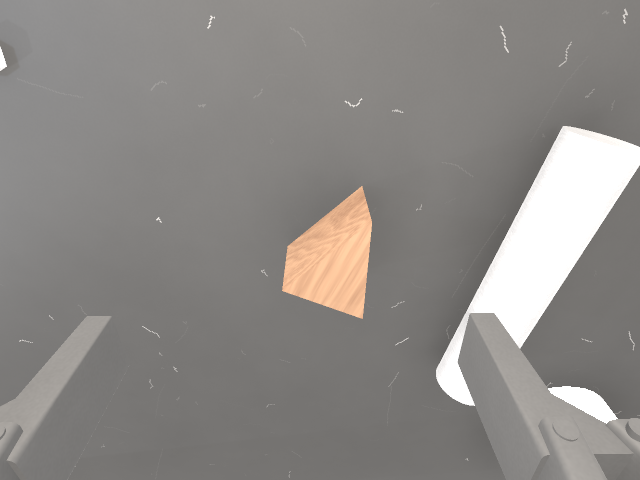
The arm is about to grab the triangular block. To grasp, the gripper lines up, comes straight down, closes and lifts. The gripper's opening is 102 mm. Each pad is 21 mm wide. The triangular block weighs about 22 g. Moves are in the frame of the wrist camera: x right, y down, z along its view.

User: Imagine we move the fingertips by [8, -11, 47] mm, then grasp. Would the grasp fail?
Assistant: Yes.

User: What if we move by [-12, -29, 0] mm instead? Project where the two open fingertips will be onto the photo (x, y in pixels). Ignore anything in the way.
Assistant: [80, 242] and [423, 240]

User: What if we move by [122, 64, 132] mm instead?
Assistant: [417, 386] and [575, 385]

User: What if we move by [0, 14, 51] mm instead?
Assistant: [182, 342] and [419, 340]

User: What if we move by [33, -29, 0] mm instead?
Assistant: [232, 243] and [573, 240]

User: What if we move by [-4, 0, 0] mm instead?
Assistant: [107, 342] and [449, 339]

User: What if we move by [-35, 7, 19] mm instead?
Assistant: [48, 348] and [343, 345]
